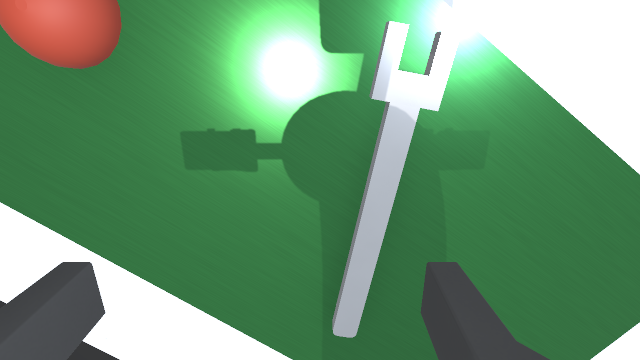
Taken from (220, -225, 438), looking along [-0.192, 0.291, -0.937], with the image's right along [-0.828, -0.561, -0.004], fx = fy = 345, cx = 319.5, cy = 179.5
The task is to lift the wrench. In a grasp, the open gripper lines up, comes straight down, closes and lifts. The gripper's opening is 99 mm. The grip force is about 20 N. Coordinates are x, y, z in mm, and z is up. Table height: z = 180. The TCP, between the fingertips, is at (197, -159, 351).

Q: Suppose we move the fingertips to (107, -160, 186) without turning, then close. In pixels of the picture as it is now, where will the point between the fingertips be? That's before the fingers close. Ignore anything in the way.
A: (392, 207)

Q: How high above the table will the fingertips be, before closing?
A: 6 mm

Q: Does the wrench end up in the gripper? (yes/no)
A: yes

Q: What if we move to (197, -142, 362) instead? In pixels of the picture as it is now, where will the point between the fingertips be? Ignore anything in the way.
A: (224, 352)

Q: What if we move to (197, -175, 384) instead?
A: (274, 338)
